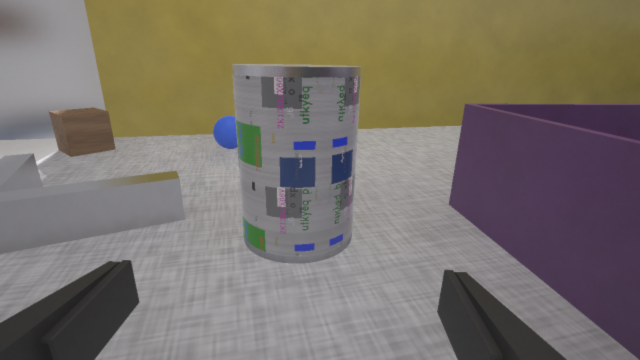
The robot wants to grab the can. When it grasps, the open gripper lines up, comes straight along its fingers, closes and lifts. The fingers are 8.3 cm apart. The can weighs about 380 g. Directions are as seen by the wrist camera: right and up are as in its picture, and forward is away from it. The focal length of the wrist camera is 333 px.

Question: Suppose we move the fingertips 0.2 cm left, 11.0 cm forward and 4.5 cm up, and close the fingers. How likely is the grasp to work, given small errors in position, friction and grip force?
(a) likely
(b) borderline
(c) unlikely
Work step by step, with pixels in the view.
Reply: Open fingertips: [233, 151] and [370, 155]
Their height above the table: 6.0 cm
Way in: clear.
The fingers overlap it by 2.7 cm from their tips.
Width at the pads: 6.9 cm
Once gripped, the pads press on it about 20° from head-on.
Weight: about 380 g
Center of mass: [297, 156]
The pads can hold that.
Answer: a
